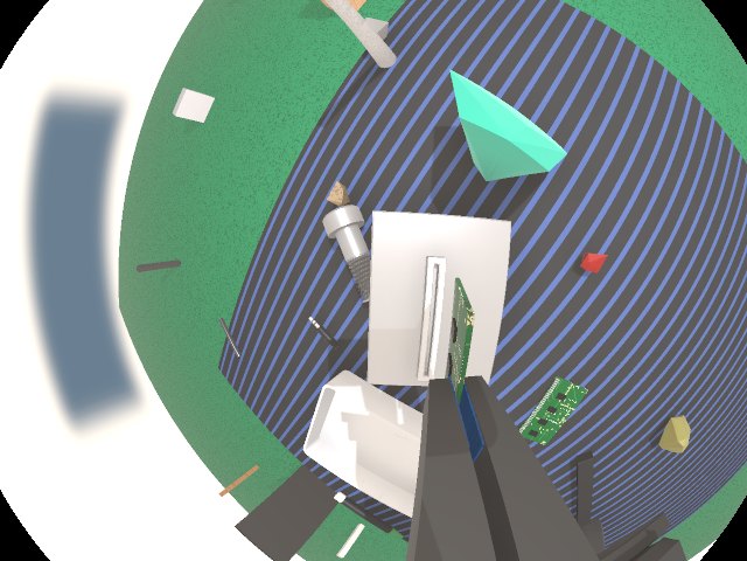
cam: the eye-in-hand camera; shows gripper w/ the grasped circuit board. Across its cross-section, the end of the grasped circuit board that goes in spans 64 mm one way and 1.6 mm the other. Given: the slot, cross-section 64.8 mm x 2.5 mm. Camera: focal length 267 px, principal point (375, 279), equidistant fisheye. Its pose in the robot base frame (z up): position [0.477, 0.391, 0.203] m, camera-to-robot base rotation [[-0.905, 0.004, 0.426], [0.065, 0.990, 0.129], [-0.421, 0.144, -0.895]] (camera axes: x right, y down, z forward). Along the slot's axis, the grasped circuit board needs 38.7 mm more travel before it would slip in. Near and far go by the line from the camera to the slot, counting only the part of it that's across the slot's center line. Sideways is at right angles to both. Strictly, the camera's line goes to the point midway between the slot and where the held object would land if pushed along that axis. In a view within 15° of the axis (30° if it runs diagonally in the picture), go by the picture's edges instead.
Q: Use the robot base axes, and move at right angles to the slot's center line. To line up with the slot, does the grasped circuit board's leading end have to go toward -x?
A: No

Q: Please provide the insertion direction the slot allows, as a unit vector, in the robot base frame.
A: [0.37, -0.04, -0.93]

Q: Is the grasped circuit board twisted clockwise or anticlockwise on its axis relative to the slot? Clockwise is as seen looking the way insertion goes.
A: Anticlockwise

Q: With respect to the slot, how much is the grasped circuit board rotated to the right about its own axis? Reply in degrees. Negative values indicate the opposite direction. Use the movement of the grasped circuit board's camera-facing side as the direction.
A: -2

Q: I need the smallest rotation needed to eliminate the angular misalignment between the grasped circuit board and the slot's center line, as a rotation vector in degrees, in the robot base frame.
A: [5, -8, 2]

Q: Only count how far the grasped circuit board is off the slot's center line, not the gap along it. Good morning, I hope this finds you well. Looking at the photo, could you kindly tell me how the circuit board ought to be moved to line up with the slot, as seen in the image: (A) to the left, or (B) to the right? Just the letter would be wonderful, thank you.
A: A

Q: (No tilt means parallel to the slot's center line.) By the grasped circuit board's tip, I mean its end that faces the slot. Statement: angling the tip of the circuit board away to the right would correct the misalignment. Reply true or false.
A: false

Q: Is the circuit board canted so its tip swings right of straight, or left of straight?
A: Right

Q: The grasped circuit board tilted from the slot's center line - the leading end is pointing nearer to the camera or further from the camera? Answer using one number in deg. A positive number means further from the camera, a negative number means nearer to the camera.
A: -2

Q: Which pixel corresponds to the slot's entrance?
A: (432, 324)

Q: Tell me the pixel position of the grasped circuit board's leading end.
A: (449, 354)

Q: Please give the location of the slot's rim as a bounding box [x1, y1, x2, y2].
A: [424, 265, 439, 376]

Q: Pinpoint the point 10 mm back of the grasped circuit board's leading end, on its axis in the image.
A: (451, 368)

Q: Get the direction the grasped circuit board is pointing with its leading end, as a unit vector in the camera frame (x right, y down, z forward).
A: [0.19, -0.27, 0.94]

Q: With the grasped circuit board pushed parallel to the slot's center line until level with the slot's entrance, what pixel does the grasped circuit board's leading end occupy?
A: (434, 323)

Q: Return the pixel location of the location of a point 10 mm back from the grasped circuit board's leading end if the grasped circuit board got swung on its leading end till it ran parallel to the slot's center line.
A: (455, 365)
